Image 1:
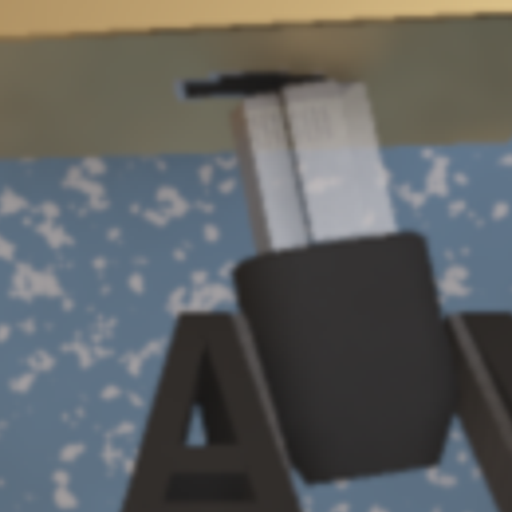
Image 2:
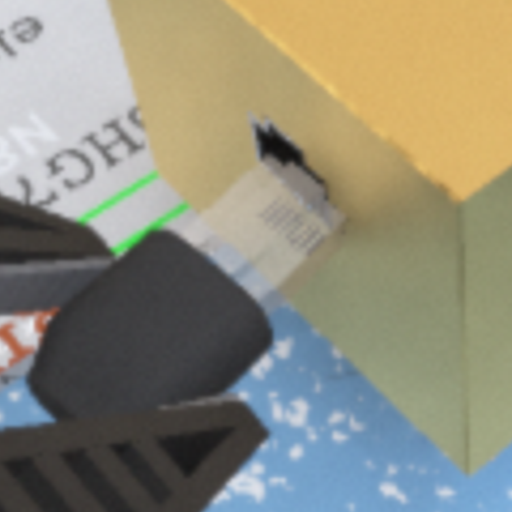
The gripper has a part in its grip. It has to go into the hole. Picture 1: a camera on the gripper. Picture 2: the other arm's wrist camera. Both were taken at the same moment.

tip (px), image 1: (294, 96)
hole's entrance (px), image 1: (248, 87)
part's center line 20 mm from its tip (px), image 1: (336, 300)
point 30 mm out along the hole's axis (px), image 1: (258, 399)
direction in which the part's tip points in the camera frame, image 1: [-0.15, -0.97, 0.19]
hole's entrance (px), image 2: (290, 170)
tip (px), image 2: (307, 199)
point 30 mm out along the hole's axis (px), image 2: (69, 320)
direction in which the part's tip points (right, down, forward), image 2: [0.62, -0.66, 0.41]
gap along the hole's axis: 1 mm
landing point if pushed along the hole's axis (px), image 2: (314, 194)
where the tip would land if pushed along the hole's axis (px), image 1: (294, 85)
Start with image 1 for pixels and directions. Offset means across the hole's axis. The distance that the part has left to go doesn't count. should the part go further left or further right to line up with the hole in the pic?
further left
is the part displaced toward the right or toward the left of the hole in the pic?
toward the right
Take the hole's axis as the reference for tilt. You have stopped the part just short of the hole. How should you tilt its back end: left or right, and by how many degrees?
Left, 9°
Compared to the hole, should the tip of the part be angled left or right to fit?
Right.
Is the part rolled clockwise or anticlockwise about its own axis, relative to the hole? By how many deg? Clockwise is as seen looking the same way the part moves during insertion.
12 deg clockwise
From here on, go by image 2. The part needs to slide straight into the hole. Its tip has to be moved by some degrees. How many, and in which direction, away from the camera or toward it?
5 degrees, toward the camera.
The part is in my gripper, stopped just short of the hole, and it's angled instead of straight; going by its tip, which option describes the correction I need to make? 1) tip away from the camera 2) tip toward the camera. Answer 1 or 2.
2
